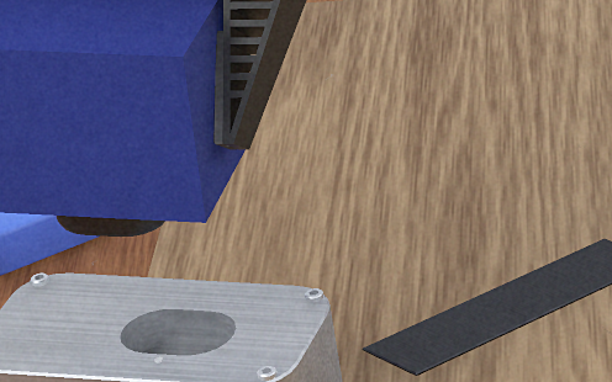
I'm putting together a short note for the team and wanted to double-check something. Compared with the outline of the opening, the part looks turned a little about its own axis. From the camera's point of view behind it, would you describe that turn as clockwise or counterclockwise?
Counterclockwise

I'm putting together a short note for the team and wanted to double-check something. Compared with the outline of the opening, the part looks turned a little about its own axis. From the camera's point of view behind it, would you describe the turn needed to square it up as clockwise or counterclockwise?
Clockwise

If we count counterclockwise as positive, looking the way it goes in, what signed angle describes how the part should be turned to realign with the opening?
-4°

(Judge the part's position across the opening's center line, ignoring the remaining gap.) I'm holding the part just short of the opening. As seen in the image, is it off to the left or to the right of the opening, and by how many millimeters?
To the left, 9.5 mm

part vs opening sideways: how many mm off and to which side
9.5 mm, left

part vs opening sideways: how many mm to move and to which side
9.5 mm, right

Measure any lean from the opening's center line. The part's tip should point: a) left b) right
b

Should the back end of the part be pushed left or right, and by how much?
Left, 2°

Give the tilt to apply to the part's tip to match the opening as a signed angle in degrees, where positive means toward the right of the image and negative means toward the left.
+2°
